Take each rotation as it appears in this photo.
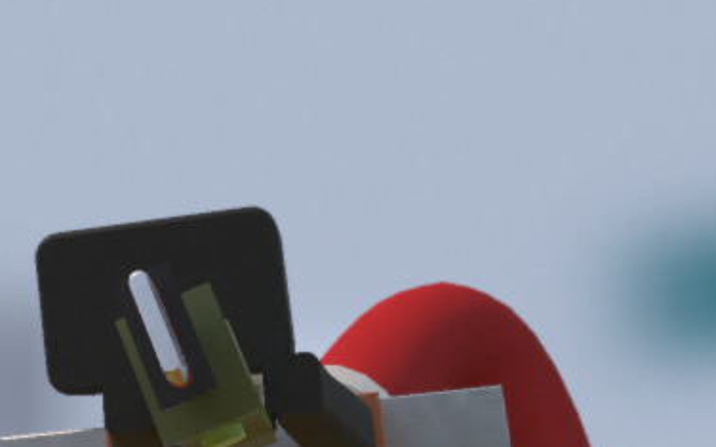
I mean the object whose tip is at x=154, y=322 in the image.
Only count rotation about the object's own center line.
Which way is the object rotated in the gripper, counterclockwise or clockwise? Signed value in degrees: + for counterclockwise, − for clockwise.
+17.1
